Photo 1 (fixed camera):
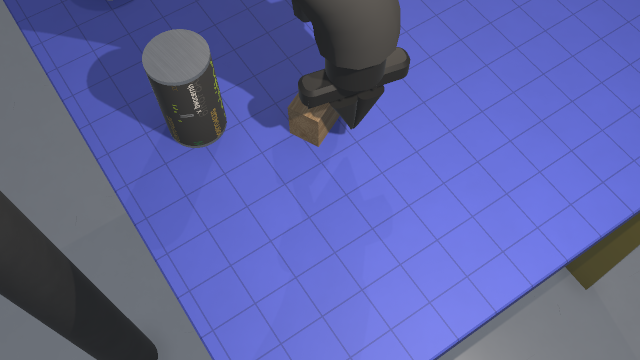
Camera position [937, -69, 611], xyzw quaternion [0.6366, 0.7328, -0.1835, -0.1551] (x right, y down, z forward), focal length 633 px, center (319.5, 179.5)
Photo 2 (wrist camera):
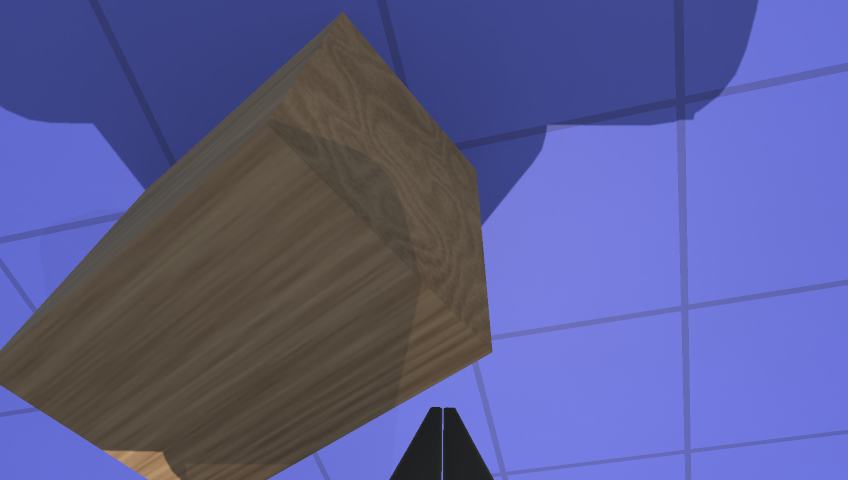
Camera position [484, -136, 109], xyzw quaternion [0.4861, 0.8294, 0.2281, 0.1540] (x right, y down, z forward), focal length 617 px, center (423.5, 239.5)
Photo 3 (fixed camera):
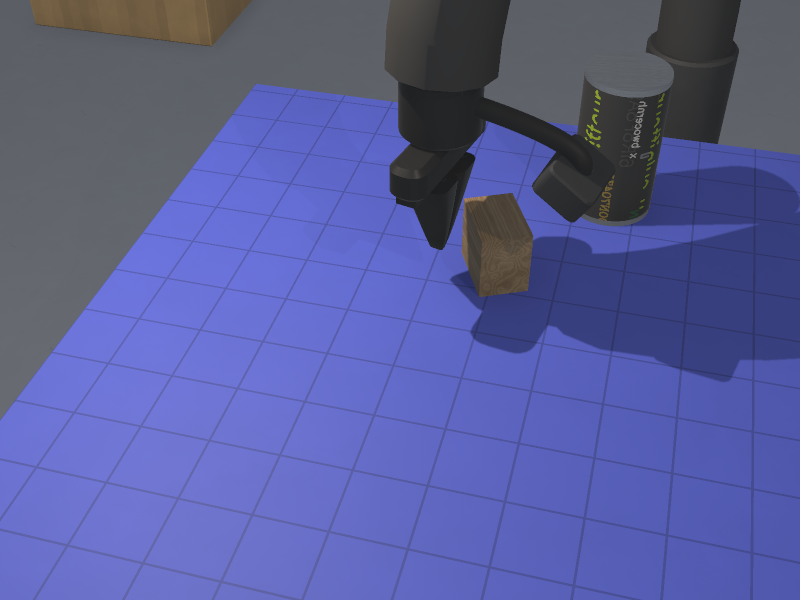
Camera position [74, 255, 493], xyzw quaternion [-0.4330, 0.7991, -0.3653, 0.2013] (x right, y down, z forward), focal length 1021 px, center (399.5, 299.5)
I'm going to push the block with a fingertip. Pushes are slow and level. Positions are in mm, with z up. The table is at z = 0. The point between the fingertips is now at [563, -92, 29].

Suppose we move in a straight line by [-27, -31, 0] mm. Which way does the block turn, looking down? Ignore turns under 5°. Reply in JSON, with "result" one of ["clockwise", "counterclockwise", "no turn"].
{"result": "counterclockwise"}
